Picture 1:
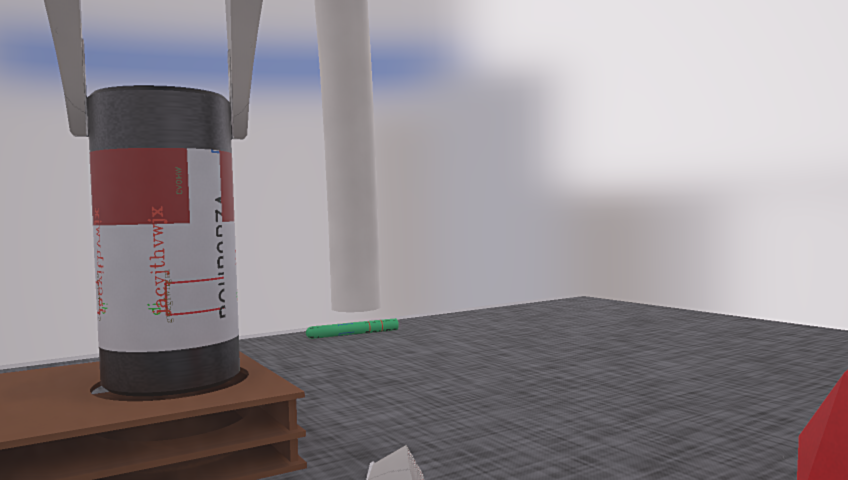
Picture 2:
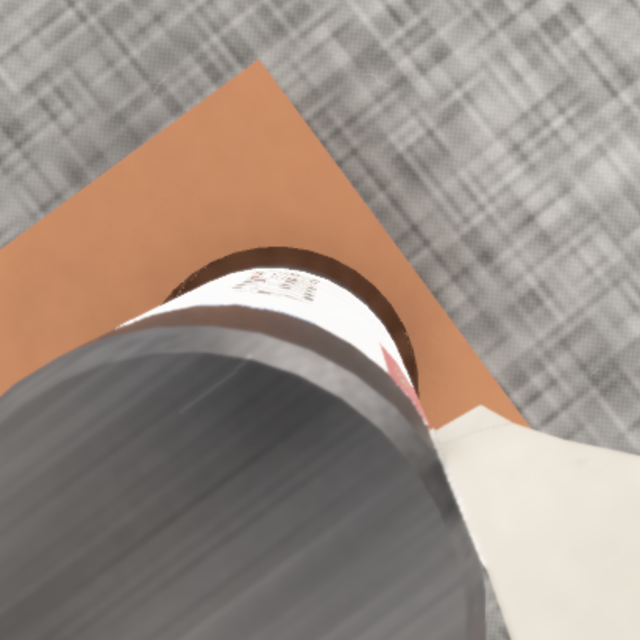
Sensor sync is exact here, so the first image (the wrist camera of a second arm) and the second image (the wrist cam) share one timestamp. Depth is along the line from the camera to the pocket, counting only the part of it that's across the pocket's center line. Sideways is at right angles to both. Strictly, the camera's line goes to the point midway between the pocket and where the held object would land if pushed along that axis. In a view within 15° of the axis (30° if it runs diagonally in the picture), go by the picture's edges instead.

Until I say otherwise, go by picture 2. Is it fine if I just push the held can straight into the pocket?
Yes. It's lined up and straight, so guide it straight in.
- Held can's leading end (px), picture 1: (172, 379)
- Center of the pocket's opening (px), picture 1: (172, 380)
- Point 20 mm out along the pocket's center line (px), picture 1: (170, 330)
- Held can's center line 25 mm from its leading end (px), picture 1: (170, 317)
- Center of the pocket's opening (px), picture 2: (276, 389)
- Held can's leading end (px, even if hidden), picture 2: (277, 390)
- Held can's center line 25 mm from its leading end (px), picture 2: (267, 416)
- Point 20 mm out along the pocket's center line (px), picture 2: (268, 409)
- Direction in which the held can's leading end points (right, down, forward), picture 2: [0.00, 0.00, 1.00]
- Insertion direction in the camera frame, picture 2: [0.00, 0.00, 1.00]
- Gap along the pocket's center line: 0.2 mm
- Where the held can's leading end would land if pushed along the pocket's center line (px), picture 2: (277, 389)
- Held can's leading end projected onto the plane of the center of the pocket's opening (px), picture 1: (172, 380)
